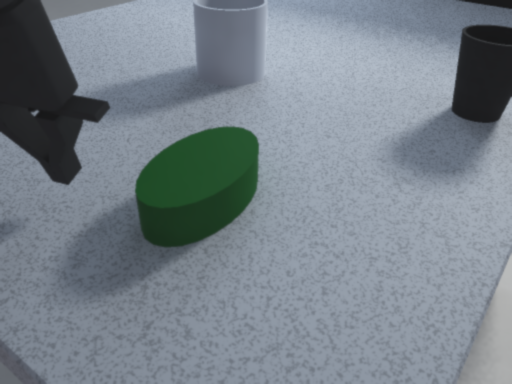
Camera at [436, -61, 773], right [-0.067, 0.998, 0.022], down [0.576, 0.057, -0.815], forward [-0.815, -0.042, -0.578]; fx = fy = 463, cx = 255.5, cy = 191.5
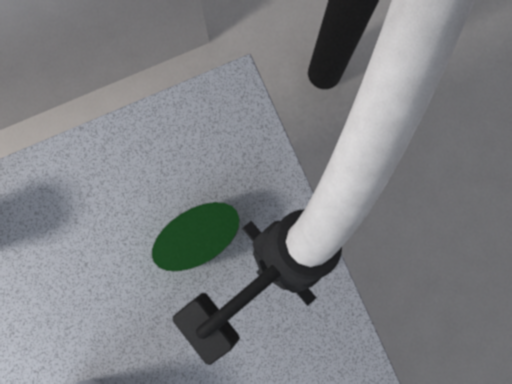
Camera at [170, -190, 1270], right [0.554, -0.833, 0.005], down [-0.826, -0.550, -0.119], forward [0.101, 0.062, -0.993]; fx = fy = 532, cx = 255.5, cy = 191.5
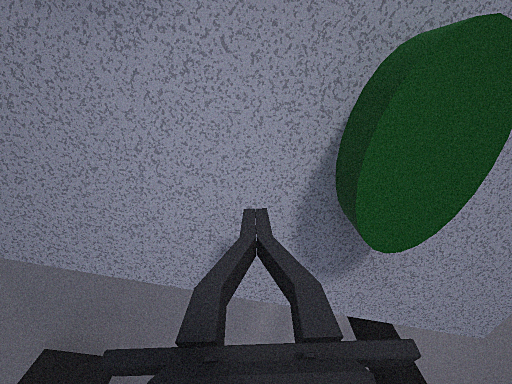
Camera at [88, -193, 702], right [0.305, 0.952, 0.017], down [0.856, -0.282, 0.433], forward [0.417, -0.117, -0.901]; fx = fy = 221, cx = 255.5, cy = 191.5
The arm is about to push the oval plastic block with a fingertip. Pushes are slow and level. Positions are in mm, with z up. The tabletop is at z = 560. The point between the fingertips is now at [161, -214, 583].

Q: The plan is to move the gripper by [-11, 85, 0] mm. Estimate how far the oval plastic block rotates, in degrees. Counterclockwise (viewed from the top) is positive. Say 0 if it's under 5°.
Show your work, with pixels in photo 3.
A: The push goes from [255, 218] to [393, 162].
In photo 3, it goes mostly right.
The center of mass is at [409, 152]. Projected to the push's height, it's at [416, 155].
The push's line passes through the center of mass.
Pushing right, through the center of mass, slides it with almost no turn.
Answer: 0

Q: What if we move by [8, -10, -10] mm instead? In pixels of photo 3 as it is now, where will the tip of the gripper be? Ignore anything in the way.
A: [245, 223]

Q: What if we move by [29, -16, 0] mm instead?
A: [245, 258]

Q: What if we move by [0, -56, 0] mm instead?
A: [175, 241]
